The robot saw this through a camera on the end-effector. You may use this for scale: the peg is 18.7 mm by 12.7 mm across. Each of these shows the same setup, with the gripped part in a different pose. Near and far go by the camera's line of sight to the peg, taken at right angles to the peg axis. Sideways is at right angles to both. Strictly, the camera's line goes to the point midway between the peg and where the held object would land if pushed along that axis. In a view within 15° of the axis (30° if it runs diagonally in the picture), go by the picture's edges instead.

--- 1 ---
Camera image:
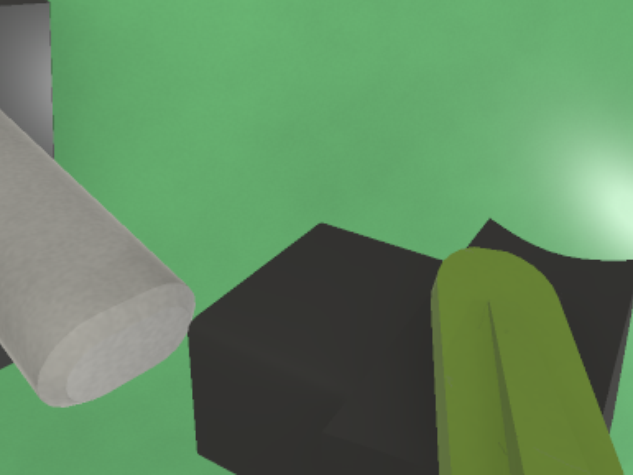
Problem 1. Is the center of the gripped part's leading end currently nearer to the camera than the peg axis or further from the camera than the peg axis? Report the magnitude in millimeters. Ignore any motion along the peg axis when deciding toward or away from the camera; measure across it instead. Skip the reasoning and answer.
Further, 6.6 mm
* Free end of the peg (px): [133, 352]

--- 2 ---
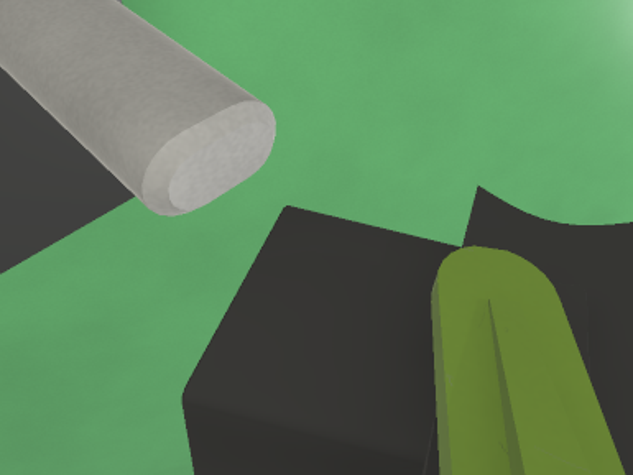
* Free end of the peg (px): [224, 165]

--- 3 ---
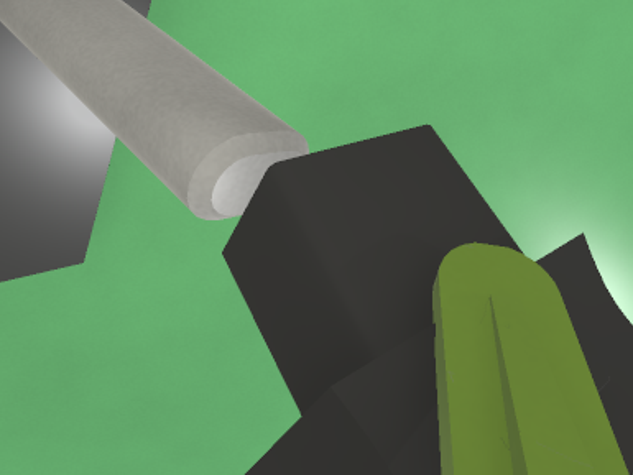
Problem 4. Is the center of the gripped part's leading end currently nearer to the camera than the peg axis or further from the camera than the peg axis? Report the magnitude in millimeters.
Further, 1.6 mm
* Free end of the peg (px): [262, 182]

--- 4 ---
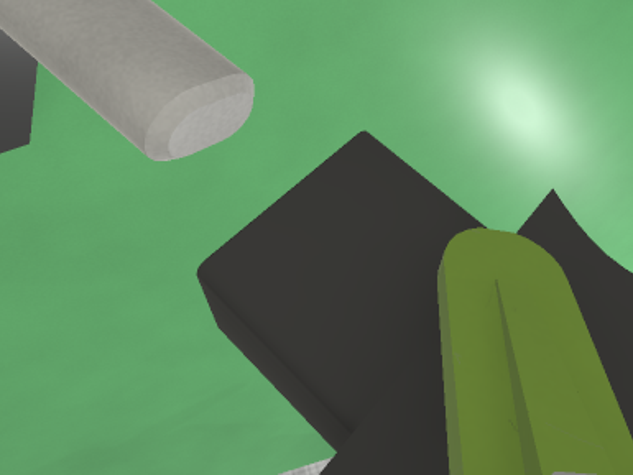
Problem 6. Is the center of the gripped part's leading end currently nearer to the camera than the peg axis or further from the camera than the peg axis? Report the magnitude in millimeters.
Nearer, 2.9 mm
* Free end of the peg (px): [213, 124]

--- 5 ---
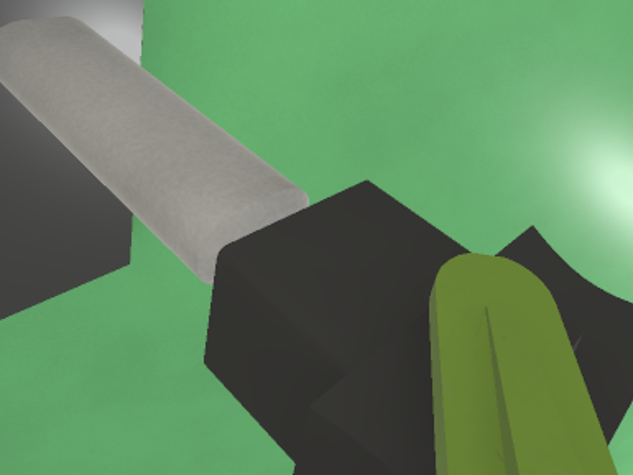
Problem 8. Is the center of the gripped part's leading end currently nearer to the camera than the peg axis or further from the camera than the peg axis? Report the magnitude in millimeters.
0.0 mm
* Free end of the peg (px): [266, 242]
